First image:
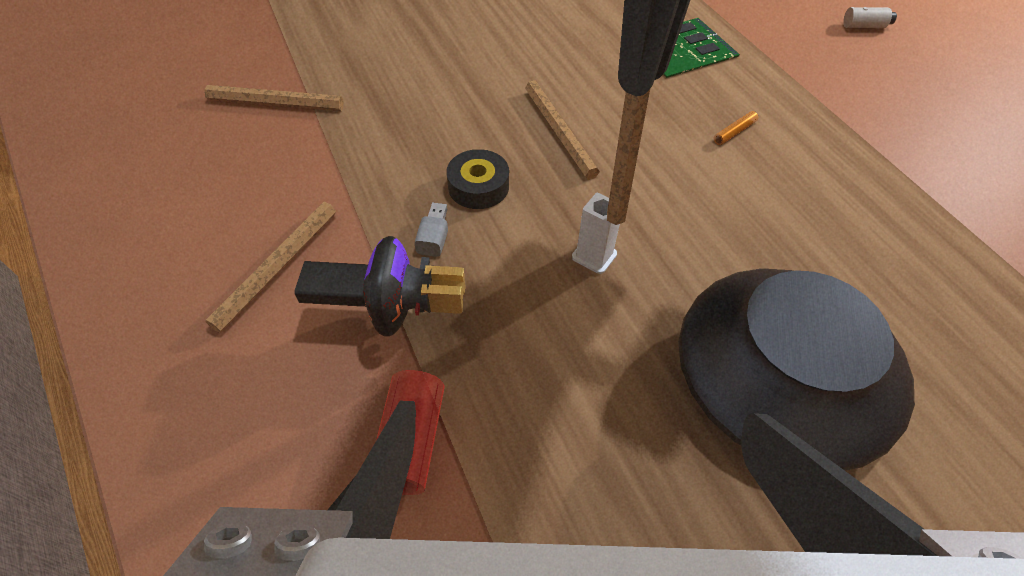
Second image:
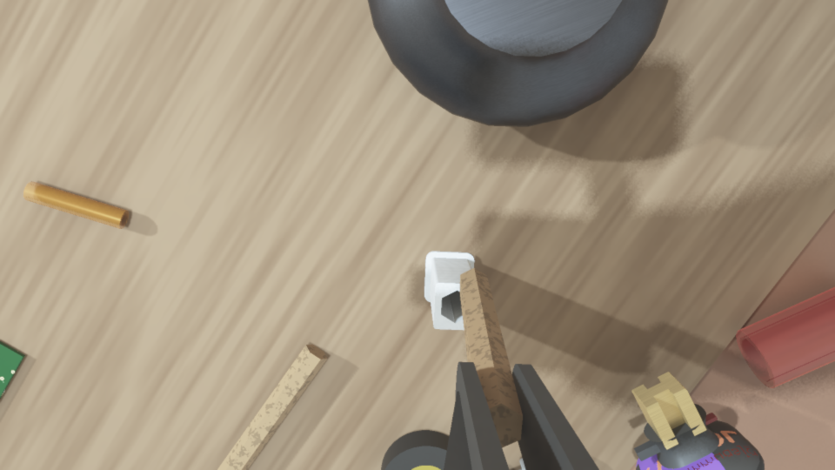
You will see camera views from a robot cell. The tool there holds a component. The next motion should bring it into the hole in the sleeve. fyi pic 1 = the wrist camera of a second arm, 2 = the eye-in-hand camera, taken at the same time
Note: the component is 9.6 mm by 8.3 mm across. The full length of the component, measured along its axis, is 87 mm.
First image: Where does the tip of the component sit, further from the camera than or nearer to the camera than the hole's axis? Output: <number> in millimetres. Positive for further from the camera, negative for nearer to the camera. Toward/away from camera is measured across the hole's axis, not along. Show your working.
The first image: tip at [615, 217], hole at [603, 207]
The second image: tip at [473, 282], hole at [456, 306]
Let g be the gap along the axis, d the offset away from the first image's camera, and s the offset to the right in the first image
s ≈ 6.7 mm
In the first image it looks -3.9 mm out along the axis: 0.69 g + 0.72 d - 0.01 s = -3.9
In the second image it looks 7.0 mm across the axis (right is positive): -1.0 d - 0.08 s = 7.0
Solving: g = 2.3 mm, d = -7.5 mm
Answer: -7.5
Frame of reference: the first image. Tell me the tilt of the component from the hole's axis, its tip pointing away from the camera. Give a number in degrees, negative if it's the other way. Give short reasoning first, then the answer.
If it were straight, the component would be seen about 43° from end-on
It's seen about 46° from end-on
Its rear end leans 46 - 43 = 3° further from the camera, so its tip points nearer to the camera
Answer: -3
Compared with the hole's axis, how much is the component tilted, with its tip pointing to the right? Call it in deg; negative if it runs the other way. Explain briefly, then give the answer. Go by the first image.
Tip at [615, 217]
50 mm back along its center line: [631, 128]
If it were straight, that would be at [634, 133]
The difference has a component of 3.7 px to the left
At about 2.52 px/mm, that's 3.7 / 2.52 = 1.5 mm
Its rear end leans asin(1.5 / 50) = 2° that way, so its tip points to the right
Answer: 2
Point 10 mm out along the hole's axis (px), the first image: [606, 192]
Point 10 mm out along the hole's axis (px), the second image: [458, 316]
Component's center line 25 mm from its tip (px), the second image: [478, 310]
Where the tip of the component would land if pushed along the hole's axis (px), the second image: [472, 280]
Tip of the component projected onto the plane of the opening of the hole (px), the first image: [615, 221]
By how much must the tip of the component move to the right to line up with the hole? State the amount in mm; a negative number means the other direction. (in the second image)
-7.4
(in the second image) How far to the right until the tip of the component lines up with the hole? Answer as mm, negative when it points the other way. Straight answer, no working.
-7.4
